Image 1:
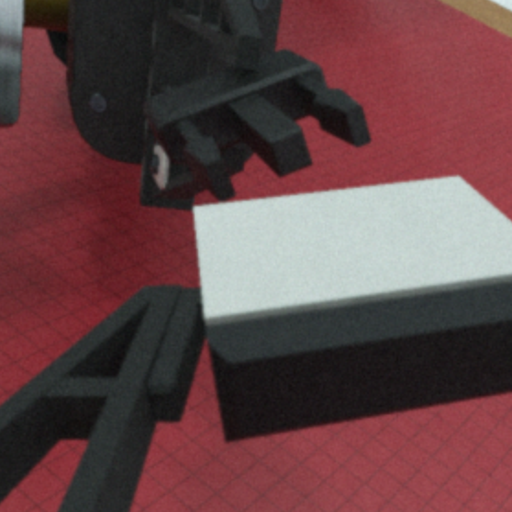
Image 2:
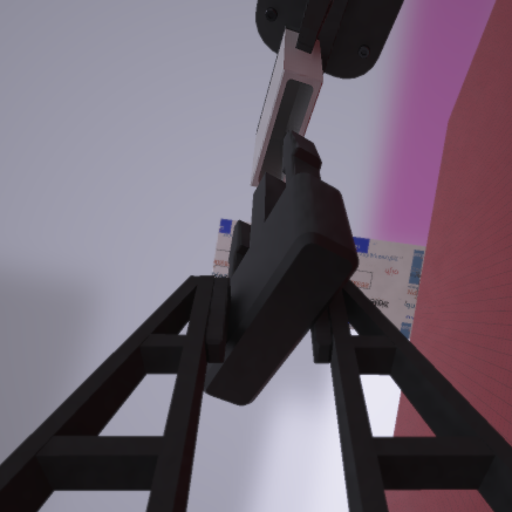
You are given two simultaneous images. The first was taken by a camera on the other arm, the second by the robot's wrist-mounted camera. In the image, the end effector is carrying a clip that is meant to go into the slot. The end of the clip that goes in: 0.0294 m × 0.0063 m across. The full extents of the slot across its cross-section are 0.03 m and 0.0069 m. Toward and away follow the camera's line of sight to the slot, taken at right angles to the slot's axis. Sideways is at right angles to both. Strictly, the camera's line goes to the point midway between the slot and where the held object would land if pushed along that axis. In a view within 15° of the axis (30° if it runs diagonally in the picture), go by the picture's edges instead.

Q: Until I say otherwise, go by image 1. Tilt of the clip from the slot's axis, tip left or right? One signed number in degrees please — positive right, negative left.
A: 7.4
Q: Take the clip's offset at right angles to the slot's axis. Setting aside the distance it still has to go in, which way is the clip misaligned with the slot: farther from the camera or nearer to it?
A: Nearer
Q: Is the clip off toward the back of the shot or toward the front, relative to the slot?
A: Toward the front
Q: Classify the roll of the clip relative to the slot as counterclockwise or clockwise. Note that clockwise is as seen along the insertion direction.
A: Clockwise
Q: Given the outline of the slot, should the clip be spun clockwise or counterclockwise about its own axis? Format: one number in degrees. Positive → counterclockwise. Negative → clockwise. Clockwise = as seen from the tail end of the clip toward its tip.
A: 12.9
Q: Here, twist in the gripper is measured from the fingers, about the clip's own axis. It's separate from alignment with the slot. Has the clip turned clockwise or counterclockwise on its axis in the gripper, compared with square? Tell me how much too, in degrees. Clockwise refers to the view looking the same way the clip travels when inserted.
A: Clockwise, 28.4°
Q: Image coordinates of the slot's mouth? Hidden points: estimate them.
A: (332, 229)
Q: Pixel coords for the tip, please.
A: (291, 153)
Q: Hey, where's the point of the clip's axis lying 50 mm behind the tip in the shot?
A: (224, 94)
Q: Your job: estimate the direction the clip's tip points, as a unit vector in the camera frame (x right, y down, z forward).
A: [0.38, 0.46, -0.80]
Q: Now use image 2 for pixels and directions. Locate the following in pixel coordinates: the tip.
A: (271, 188)
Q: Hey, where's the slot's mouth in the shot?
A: (283, 138)
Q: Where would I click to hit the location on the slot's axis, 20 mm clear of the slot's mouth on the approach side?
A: (282, 178)
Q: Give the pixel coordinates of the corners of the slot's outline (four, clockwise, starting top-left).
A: (287, 77), (314, 86), (280, 189), (256, 182)
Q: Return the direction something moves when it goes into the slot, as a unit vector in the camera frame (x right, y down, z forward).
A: [0.02, -0.73, 0.69]
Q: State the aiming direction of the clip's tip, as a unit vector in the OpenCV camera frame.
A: [-0.02, -0.63, 0.78]
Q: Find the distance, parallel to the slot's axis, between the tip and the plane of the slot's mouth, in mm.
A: 27.7 mm
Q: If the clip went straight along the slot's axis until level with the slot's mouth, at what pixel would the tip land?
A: (275, 131)
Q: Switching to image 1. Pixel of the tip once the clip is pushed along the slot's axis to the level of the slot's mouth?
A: (322, 210)
